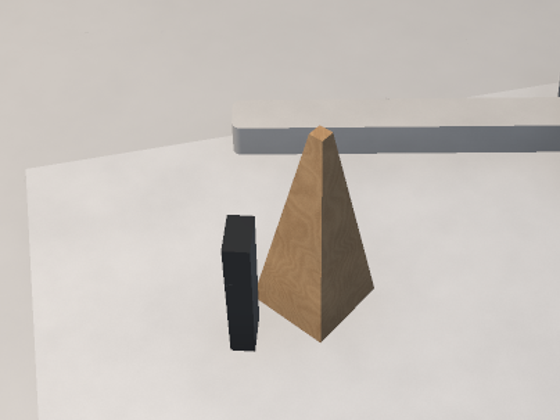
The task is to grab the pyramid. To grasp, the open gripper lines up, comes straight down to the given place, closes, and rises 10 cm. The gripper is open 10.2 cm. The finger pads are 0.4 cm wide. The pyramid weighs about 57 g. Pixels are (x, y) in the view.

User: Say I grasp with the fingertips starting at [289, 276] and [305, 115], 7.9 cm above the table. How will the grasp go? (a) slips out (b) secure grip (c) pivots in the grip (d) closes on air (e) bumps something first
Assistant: a
